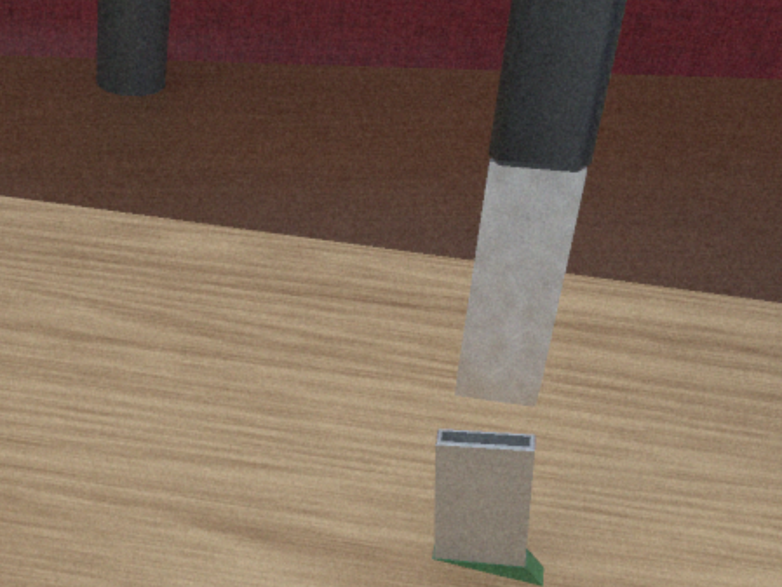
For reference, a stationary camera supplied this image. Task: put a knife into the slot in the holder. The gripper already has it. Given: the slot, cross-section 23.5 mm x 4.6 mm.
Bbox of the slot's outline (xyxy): [440, 430, 530, 446]
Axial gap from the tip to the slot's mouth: 12.6 mm
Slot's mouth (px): (485, 438)
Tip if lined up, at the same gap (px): (487, 401)
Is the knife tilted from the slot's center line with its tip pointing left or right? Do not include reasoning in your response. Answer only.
Left
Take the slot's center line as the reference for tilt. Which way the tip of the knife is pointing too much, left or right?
It points too much to the left.
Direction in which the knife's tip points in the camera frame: [0.02, 0.80, 0.60]
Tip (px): (494, 400)
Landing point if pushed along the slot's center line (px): (492, 437)
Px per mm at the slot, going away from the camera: 2.3
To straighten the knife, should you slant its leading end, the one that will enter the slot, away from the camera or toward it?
away
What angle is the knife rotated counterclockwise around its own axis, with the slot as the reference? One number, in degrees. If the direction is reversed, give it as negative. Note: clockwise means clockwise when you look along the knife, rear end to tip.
-1
